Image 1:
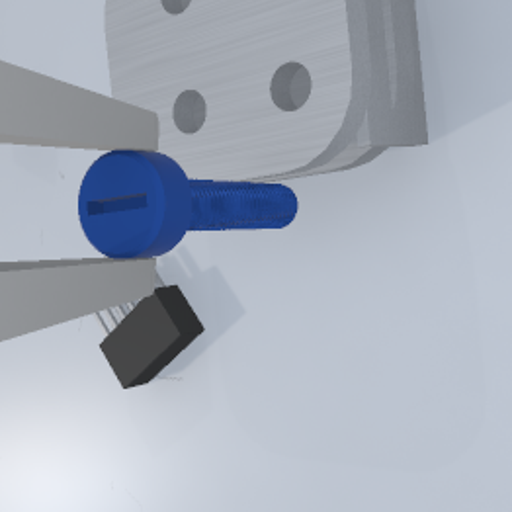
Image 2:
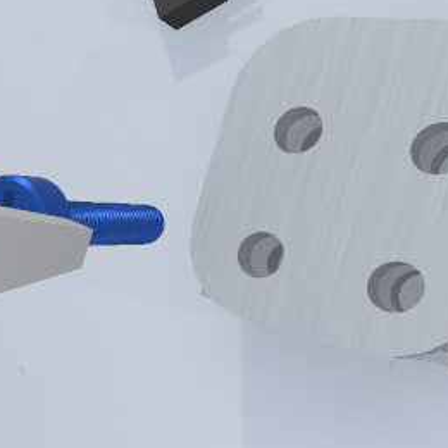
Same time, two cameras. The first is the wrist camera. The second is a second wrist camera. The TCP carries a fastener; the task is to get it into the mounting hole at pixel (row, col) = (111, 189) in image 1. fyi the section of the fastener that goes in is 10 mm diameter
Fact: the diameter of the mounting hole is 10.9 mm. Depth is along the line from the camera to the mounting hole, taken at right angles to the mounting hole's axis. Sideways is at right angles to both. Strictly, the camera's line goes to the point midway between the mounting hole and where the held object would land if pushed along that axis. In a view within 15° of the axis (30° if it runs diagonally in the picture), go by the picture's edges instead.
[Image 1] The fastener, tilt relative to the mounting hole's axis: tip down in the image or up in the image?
Down

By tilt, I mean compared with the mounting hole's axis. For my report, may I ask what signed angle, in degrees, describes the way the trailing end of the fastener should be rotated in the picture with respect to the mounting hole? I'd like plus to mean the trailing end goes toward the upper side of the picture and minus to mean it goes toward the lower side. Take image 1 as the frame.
-3°

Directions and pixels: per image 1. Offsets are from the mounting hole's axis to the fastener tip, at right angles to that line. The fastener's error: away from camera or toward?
Toward the camera.

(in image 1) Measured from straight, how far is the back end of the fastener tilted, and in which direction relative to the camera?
7°, toward the camera
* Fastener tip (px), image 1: x=278, y=206
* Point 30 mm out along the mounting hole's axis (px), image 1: x=102, y=110
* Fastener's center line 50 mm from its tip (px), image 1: x=143, y=204
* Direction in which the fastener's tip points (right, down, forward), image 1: [0.67, -0.06, 0.74]
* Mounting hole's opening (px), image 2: x=297, y=130
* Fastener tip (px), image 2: x=147, y=224
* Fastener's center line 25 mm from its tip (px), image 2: x=93, y=223
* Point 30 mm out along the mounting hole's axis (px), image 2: x=245, y=96
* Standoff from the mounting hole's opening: 8.2 mm
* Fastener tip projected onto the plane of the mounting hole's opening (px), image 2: x=162, y=228
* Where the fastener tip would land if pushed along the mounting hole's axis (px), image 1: x=299, y=204

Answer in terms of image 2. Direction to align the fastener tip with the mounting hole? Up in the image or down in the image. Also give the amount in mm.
Up, 33.9 mm

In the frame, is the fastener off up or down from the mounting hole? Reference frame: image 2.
down

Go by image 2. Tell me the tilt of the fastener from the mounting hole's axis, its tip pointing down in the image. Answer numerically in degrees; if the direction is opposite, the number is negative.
-7

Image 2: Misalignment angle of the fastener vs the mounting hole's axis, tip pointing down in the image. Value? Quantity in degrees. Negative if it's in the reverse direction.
-7

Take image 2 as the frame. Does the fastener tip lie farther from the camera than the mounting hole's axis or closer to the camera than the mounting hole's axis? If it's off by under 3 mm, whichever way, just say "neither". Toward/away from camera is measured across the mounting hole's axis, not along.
Farther

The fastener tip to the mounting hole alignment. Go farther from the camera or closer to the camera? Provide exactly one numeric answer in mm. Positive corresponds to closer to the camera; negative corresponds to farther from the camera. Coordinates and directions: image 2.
19.7
